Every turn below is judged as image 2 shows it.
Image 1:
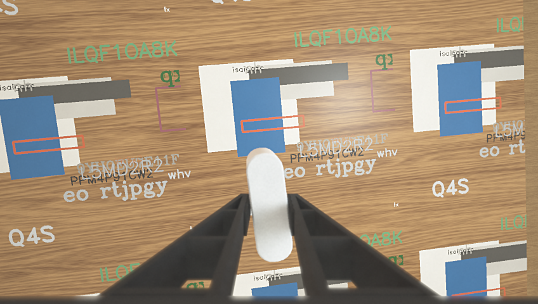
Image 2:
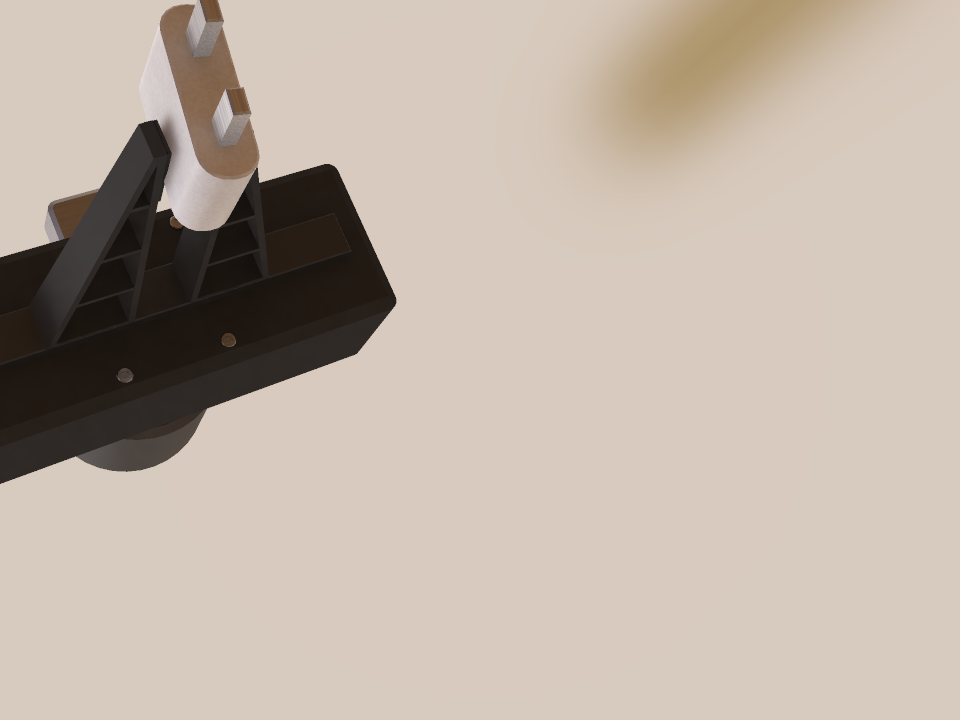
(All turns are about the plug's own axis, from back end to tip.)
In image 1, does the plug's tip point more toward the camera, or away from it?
Away

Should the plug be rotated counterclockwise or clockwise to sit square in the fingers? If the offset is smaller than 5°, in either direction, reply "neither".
Counterclockwise
